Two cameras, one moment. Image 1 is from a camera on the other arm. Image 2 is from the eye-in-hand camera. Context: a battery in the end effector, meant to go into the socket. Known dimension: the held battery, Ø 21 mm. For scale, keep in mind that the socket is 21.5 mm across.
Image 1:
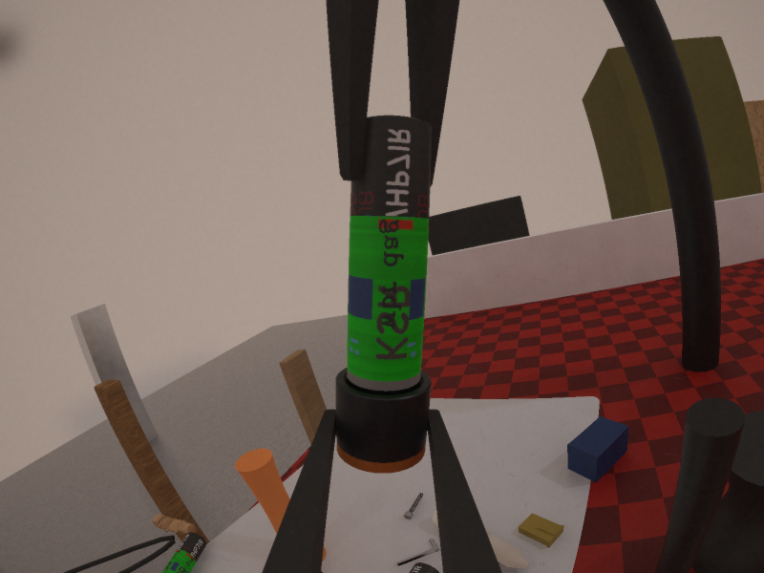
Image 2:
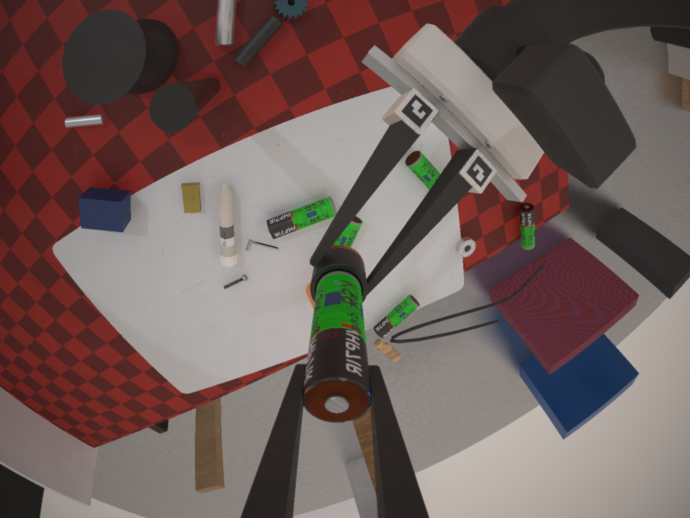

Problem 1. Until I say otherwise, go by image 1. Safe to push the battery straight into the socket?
Yes. It's lined up and straight, so push it straight in.
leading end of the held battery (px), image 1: [383, 376]
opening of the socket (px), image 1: [383, 377]
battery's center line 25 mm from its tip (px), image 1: [386, 290]
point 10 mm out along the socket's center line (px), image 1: [384, 345]
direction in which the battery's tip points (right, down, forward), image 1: [-0.03, 0.99, 0.15]
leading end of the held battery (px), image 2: [338, 290]
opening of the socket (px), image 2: [338, 290]
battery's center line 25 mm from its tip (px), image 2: [338, 320]
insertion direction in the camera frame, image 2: [-0.01, -0.40, 0.92]
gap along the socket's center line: 0.4 mm
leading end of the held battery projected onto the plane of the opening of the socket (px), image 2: [338, 290]
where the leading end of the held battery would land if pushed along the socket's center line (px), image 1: [383, 377]
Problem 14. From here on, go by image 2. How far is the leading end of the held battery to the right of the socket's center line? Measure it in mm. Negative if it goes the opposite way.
0.0
